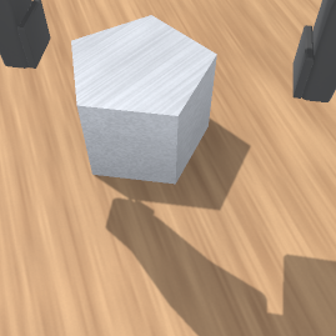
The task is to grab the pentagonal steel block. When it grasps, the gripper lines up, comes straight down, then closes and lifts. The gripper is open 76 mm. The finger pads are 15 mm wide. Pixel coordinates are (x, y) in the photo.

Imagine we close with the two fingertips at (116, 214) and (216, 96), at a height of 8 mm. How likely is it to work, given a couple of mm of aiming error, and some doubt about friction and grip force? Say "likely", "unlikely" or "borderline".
borderline
